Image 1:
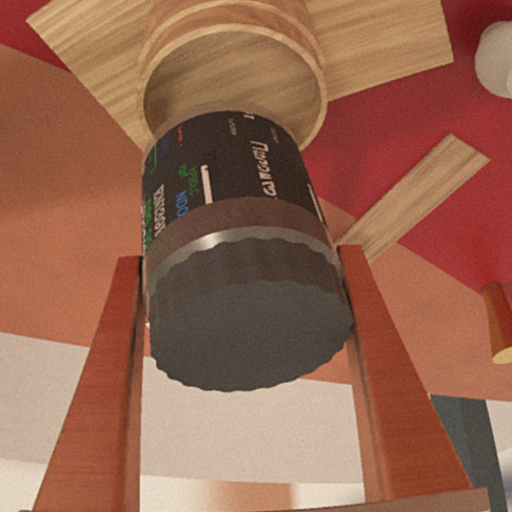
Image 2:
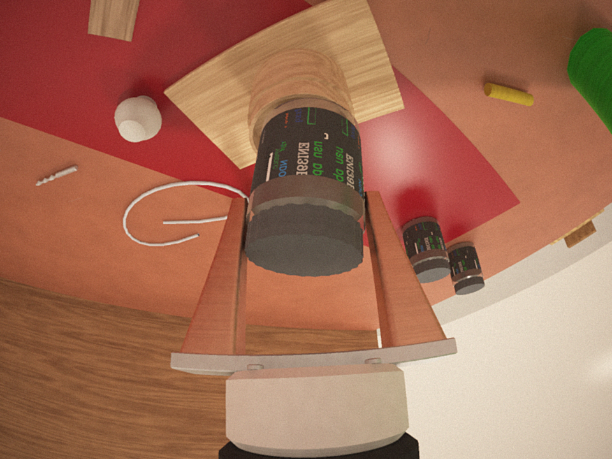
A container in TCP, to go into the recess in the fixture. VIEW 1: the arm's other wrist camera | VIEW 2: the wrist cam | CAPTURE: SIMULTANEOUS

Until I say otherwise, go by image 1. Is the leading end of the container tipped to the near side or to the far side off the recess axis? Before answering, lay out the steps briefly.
If it were straight, the container would be seen about 42° from end-on
It's seen about 38° from end-on
Its tail end leans 42 - 38 = 4° to the near side, so its leading end points to the far side
Final answer: far side
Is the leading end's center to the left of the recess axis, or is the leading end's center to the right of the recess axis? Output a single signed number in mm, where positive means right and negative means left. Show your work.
Leading end at [220, 163], recess at [232, 108]
Gap along the axis ≈ 11.9 mm
Pushed straight in, it lands at [219, 140]
Its miss has a component of 14.0 px left
Scale that way ≈ 2.98 px/mm
Offset = 14.0 / 2.98 = 4.7 mm
Final answer: -4.7
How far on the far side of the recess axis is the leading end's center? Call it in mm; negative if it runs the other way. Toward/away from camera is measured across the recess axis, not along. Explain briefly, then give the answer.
Image 1: leading end at [220, 163], recess at [232, 108]
Image 2: leading end at [311, 132], recess at [302, 137]
Let g be the gap along the axis, d the offset away from image 1's camera, and s the offset to the right in image 1
s ≈ -4.7 mm
In image 1 it looks 18.1 mm out along the axis: 0.59 g + 0.81 d + 0.02 s = 18.1
In image 2 it looks -2.4 mm out along the axis: 0.66 g - 0.75 d - 0.01 s = -2.4
Solving: g = 11.9 mm, d = 13.8 mm
Final answer: 13.8
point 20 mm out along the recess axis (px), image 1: [234, 147]
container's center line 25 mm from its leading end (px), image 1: [229, 213]
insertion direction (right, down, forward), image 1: [-0.04, -0.86, 0.51]
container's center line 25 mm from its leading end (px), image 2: [309, 169]
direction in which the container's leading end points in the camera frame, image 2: [0.05, -0.90, 0.44]
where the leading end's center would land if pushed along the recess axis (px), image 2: [310, 118]
